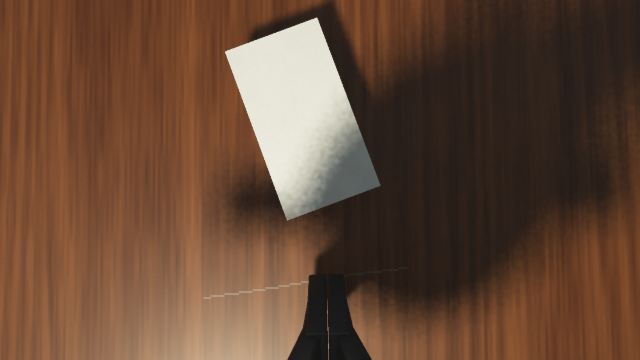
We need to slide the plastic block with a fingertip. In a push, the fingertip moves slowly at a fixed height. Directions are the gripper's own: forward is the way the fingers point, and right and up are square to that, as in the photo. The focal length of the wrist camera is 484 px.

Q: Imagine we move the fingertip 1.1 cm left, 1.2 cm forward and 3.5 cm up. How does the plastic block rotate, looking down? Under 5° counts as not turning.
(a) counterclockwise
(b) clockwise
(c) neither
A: b

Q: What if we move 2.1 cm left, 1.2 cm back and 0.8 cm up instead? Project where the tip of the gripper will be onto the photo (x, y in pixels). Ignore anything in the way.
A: (261, 288)

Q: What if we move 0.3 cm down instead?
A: (327, 298)

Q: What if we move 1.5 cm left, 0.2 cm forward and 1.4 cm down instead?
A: (284, 325)

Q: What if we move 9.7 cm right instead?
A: (605, 284)

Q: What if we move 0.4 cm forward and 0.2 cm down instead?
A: (326, 291)
